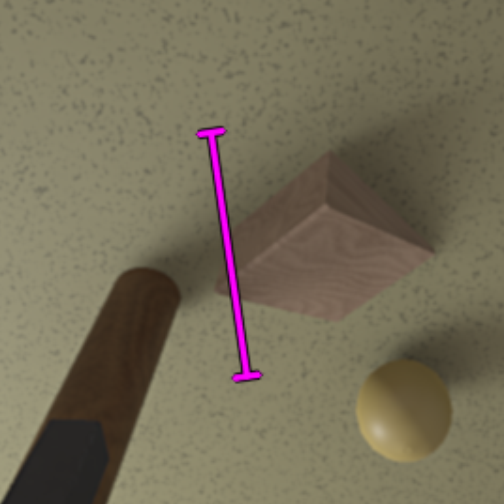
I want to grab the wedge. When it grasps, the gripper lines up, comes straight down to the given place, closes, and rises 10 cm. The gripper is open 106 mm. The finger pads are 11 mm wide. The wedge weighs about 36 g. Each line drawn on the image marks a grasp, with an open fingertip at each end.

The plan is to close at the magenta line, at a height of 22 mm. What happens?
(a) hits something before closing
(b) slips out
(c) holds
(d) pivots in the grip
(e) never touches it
b
